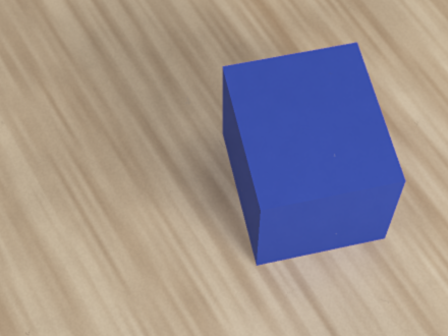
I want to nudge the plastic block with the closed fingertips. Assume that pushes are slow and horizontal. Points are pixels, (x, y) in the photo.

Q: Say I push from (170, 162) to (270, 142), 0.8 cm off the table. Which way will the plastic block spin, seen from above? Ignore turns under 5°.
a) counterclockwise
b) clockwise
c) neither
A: b
